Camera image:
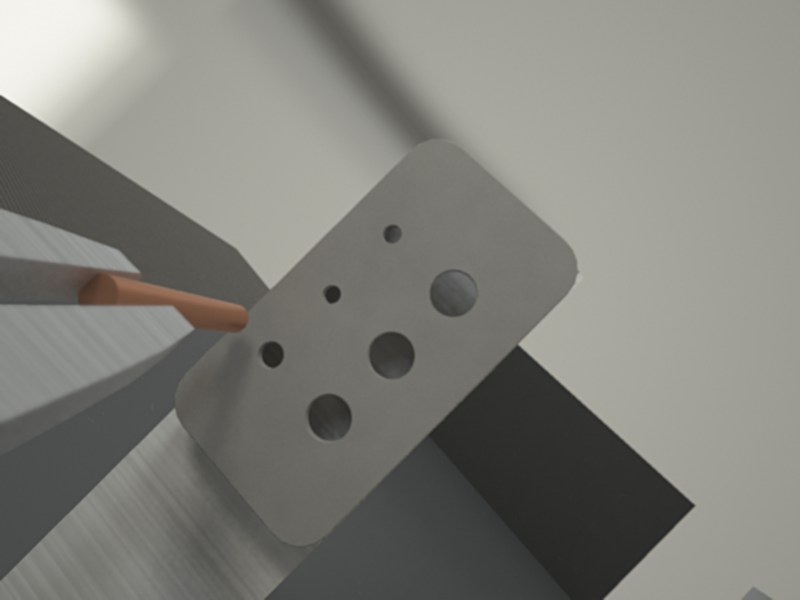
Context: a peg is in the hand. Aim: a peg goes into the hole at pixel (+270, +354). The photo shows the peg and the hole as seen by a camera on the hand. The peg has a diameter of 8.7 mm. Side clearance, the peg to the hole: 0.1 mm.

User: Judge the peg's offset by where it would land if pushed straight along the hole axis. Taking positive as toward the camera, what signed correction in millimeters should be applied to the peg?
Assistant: +8.9 mm
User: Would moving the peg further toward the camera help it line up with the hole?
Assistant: Yes
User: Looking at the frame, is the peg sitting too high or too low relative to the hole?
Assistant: Too high
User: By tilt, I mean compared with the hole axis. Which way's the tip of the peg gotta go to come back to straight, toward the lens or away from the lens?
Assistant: Away
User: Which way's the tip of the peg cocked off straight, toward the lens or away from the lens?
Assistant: Toward
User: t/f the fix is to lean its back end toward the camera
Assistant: true
